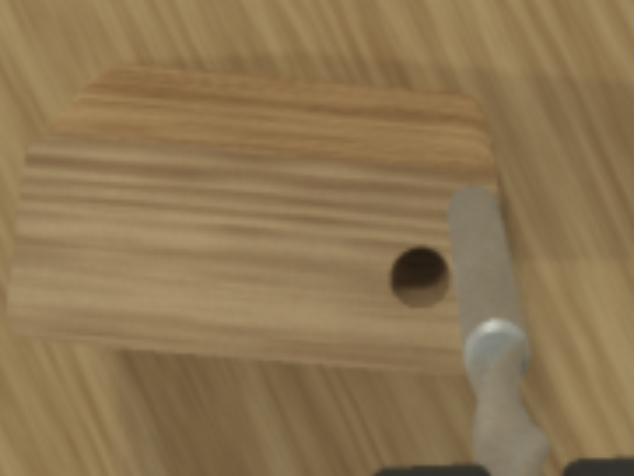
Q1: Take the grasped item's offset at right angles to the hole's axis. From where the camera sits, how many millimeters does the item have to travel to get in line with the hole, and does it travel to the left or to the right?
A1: 8 mm, to the left
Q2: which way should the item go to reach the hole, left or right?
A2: left
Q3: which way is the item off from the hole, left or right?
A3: right
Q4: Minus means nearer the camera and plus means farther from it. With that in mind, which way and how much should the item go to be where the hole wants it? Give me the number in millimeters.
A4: +12 mm
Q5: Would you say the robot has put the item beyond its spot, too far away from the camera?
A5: No
